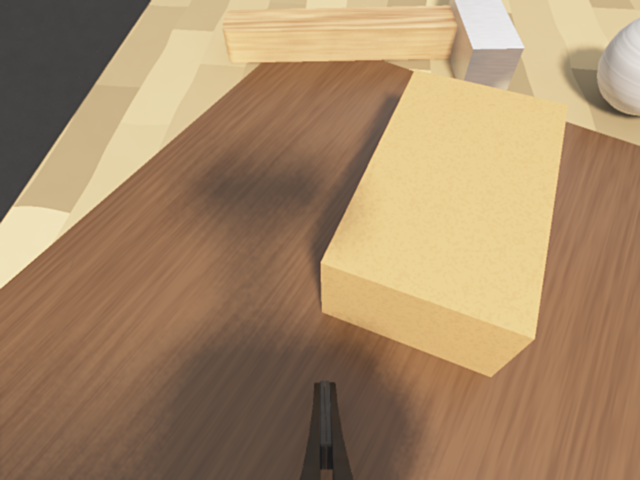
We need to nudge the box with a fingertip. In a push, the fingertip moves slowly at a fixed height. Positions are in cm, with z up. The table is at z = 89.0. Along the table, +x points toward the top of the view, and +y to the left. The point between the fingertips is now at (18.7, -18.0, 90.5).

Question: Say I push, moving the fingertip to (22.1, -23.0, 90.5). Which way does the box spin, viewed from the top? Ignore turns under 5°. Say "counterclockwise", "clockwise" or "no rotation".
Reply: counterclockwise
